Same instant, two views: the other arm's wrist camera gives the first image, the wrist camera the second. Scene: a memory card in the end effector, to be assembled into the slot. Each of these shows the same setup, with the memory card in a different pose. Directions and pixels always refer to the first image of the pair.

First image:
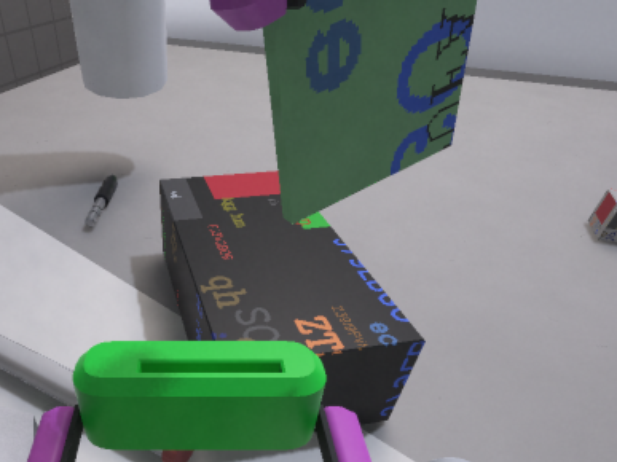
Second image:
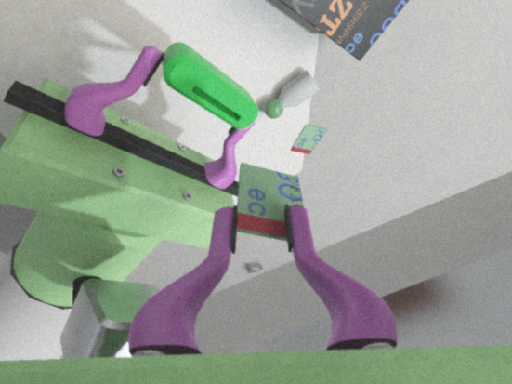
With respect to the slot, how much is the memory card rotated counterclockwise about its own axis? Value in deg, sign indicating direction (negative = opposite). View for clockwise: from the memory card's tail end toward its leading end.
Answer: 24.3

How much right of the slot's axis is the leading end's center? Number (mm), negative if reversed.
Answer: 19.4

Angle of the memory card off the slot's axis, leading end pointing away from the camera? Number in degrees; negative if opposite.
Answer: 11.2

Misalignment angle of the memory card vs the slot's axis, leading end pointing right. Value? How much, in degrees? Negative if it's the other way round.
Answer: 11.5

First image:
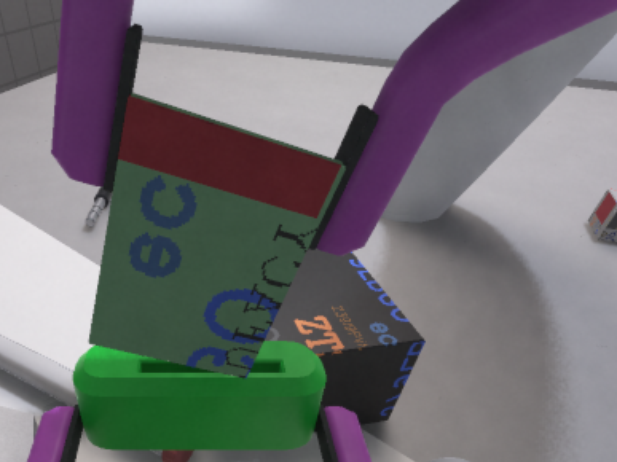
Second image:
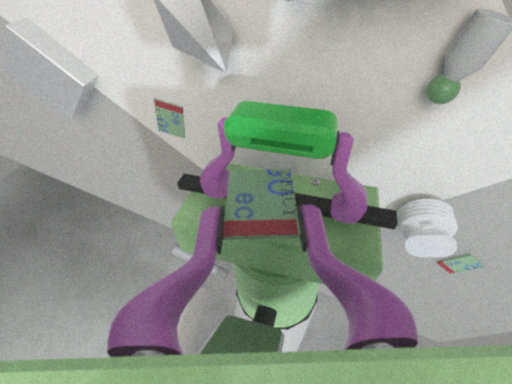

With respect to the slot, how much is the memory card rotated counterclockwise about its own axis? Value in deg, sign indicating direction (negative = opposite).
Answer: 0.0

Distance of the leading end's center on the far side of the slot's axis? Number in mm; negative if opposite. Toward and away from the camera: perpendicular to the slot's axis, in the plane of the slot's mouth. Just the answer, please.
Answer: -7.8

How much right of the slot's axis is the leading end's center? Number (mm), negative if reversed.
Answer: -6.6

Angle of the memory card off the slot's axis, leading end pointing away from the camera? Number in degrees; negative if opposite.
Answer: 0.4

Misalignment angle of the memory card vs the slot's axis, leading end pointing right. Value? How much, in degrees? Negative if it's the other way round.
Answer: -16.2
